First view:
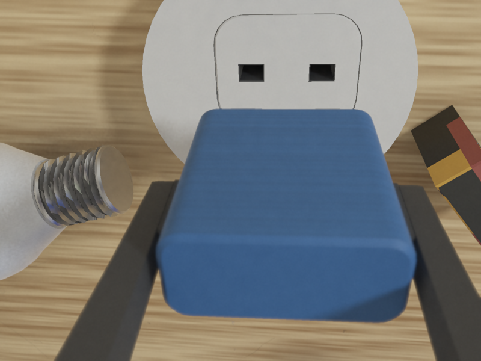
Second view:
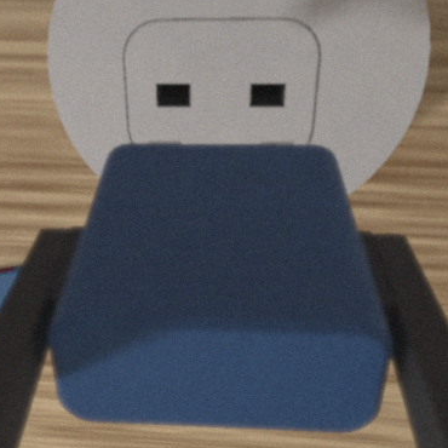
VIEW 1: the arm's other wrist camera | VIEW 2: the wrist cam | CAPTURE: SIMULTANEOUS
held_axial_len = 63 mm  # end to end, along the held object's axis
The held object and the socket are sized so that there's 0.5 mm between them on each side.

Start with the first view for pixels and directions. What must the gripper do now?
It's lined up and straight, so slide it straight in.

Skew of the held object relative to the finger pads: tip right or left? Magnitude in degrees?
0°
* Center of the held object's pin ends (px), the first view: (284, 114)
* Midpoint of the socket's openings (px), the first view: (286, 72)
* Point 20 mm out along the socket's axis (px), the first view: (286, 98)
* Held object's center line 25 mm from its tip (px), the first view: (284, 162)
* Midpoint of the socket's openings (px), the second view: (220, 95)
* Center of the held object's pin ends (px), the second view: (220, 149)
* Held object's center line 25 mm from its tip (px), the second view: (219, 215)
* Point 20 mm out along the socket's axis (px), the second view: (219, 131)
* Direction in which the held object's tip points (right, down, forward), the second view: [0.08, -0.54, 0.84]
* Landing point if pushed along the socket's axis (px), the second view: (221, 94)
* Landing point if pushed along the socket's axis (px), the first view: (285, 73)

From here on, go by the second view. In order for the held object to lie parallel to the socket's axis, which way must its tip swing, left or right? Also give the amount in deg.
0°
